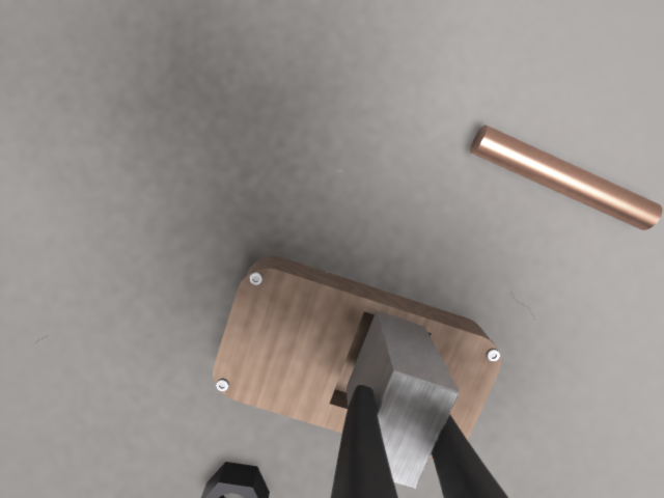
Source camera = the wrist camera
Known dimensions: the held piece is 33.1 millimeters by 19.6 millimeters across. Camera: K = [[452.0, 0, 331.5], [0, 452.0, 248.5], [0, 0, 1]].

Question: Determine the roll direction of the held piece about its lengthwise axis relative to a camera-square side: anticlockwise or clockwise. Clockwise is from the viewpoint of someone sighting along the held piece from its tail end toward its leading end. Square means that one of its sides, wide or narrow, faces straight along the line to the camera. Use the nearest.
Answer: Clockwise
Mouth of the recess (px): x=379, y=369
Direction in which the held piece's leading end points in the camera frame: [-0.01, -0.22, 0.98]
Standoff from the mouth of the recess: 1.3 mm

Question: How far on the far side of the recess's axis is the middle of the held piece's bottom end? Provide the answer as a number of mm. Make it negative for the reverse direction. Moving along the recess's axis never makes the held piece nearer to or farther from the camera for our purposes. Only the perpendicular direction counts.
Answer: -5.4
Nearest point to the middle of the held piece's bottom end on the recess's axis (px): x=379, y=370
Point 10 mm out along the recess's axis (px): x=382, y=382
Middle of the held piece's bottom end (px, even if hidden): x=384, y=356
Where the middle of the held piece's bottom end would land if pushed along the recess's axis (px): x=384, y=354
